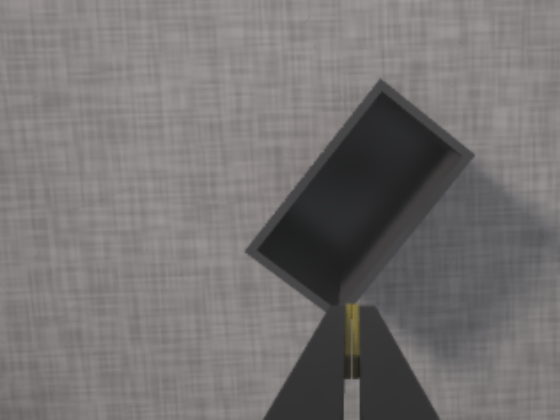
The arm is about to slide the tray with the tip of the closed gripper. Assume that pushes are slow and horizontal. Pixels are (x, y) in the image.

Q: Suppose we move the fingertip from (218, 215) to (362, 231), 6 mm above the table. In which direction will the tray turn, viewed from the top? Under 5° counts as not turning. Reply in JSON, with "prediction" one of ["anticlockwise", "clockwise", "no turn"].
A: {"prediction": "anticlockwise"}
